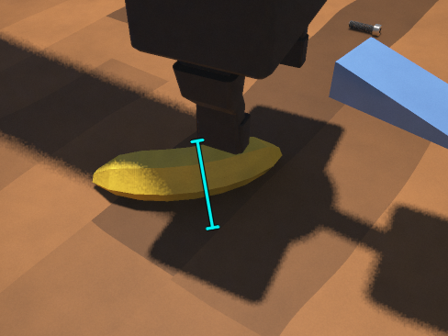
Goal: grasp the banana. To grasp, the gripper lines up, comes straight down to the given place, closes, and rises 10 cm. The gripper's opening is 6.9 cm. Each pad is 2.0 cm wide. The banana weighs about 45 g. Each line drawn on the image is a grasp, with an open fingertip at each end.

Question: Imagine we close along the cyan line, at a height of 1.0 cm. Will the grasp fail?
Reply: No
